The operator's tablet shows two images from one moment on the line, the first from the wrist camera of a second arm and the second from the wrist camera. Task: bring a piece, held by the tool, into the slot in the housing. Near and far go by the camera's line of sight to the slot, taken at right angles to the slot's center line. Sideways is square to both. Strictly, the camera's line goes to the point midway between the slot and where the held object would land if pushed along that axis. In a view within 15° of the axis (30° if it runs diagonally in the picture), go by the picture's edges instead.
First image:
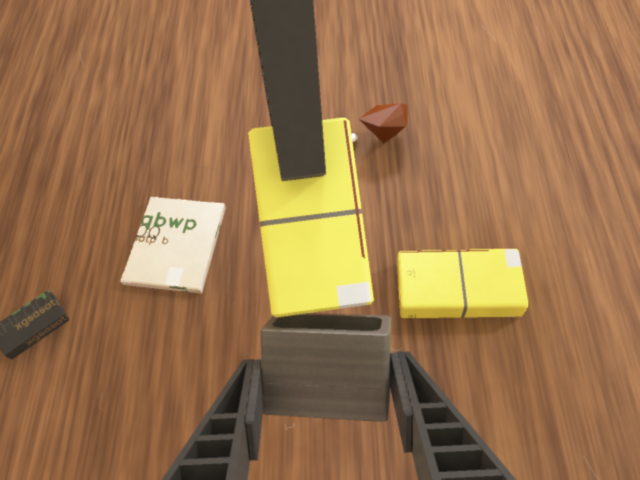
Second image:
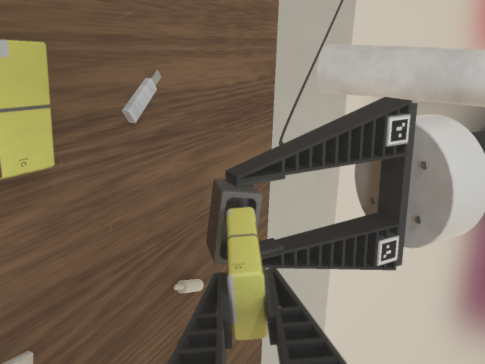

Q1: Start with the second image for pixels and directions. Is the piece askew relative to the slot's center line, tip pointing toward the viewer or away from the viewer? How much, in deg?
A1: 1.4° toward

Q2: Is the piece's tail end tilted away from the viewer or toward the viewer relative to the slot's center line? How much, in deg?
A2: 1.4° away

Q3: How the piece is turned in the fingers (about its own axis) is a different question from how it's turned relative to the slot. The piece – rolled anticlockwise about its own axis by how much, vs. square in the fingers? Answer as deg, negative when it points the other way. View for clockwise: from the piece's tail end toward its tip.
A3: 0.0

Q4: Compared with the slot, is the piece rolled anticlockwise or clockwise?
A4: anticlockwise

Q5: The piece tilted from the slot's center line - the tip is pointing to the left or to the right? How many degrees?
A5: 12.7° right

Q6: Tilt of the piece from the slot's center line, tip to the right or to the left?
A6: right

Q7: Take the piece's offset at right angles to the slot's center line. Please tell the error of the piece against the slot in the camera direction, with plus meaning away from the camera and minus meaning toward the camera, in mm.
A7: +1.9 mm

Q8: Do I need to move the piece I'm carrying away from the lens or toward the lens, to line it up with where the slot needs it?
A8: I need to move it toward the lens.
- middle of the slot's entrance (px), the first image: (327, 322)
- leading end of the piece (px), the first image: (322, 309)
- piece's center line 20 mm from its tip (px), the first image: (313, 242)
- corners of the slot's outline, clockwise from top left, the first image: (281, 313), (382, 317), (379, 331), (269, 327)
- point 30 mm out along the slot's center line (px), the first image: (327, 222)
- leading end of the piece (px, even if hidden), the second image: (242, 235)
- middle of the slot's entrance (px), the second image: (238, 229)
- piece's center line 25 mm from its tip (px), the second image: (244, 263)
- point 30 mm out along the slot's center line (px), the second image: (253, 254)
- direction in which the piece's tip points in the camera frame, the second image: [-0.04, -0.38, 0.93]
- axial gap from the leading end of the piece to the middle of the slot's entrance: 4.2 mm
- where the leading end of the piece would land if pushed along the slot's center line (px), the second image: (240, 232)
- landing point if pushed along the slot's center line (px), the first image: (322, 323)

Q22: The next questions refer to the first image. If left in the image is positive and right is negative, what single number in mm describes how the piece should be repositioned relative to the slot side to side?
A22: -1.6 mm

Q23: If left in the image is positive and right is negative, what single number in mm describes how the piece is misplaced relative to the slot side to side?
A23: +1.6 mm
